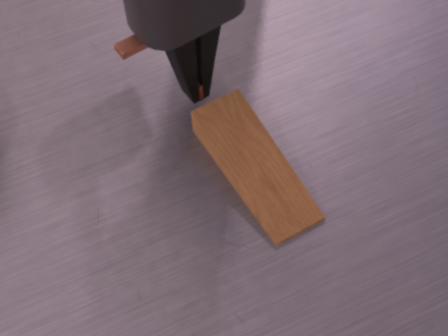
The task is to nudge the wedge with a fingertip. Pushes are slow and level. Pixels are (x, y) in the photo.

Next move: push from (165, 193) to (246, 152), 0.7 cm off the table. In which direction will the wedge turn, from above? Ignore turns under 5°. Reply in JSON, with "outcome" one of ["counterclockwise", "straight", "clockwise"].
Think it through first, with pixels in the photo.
In the photo, it goes mostly right.
The center of mass is at (245, 152).
The push's line passes through the center of mass.
Pushing right, through the center of mass, slides it with almost no turn.
Answer: {"outcome": "straight"}
